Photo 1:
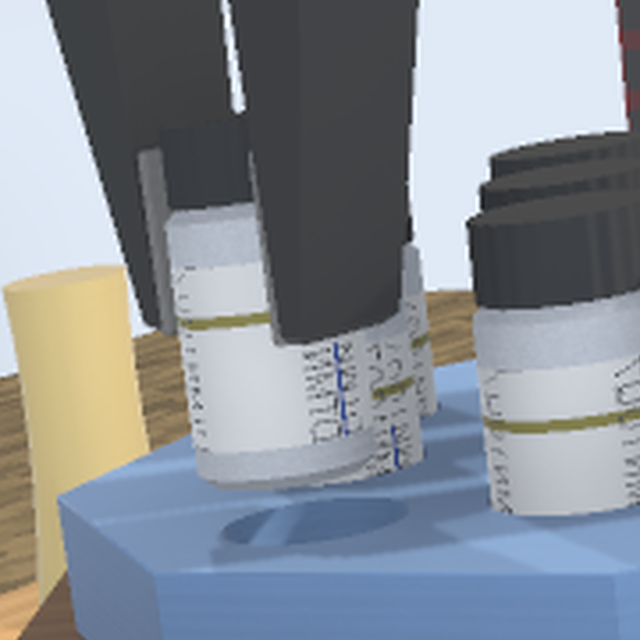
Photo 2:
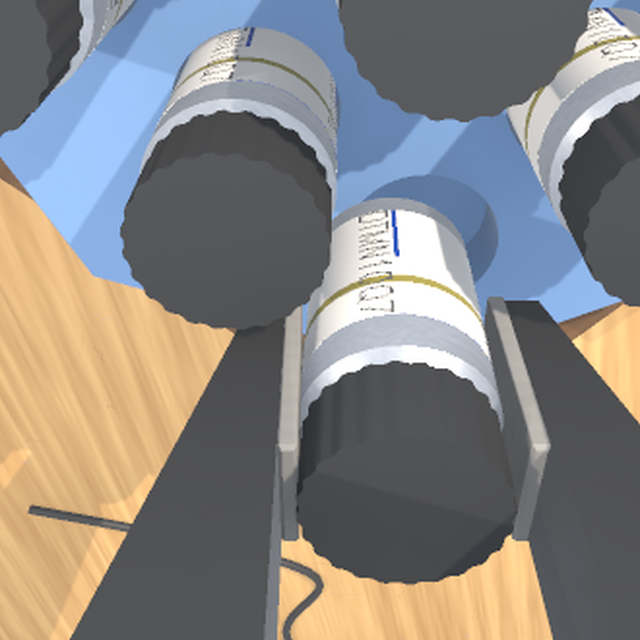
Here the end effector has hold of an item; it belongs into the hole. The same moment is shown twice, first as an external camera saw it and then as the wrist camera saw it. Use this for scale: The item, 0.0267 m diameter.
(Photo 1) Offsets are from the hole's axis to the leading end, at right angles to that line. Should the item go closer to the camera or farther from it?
Closer
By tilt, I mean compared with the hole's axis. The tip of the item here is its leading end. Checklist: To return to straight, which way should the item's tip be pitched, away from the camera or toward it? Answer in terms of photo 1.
The tip should be pitched 2° away from the camera.
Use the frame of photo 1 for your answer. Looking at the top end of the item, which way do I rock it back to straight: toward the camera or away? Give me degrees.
Toward the camera, 2°
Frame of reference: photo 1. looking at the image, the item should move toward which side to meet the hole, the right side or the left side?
the right side
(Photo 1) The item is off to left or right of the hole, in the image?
Left
